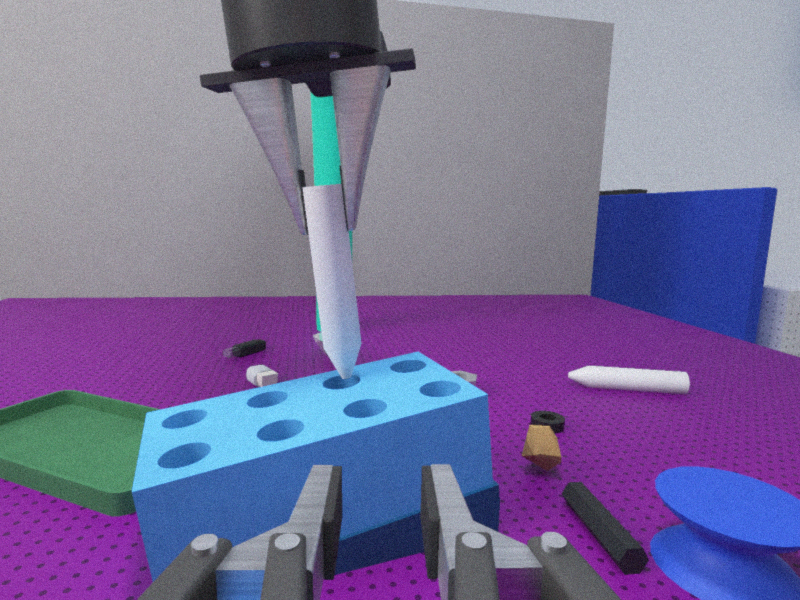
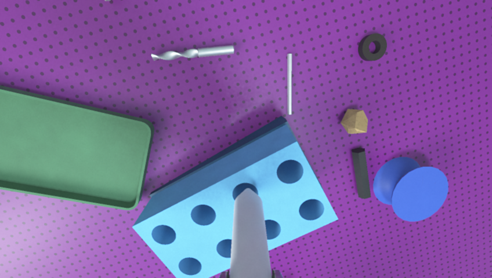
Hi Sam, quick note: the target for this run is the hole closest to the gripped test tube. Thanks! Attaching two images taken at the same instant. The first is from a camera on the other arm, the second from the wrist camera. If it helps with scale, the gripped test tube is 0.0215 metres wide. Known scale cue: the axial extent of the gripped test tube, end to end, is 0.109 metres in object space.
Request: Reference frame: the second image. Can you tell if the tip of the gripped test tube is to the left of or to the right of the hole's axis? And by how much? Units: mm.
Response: Right, 2 mm

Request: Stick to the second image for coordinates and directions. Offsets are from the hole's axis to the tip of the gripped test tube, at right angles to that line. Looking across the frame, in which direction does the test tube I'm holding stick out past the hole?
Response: To the right.

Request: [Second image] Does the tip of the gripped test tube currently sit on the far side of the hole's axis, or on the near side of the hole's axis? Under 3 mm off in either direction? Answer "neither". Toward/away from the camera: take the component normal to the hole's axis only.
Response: Near side
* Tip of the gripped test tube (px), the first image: (346, 377)
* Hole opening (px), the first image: (341, 381)
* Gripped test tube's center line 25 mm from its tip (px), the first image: (341, 335)
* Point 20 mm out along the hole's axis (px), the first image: (337, 348)
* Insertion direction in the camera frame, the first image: [0.09, 0.97, 0.22]
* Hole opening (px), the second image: (245, 194)
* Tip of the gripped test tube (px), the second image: (248, 191)
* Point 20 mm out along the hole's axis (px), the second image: (245, 208)
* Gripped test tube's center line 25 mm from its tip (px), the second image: (248, 208)
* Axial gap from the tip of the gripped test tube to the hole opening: 1 mm
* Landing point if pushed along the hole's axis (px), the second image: (248, 190)
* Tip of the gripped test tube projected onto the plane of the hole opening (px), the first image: (346, 379)

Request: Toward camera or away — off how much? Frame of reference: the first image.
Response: 3 mm away from the camera.
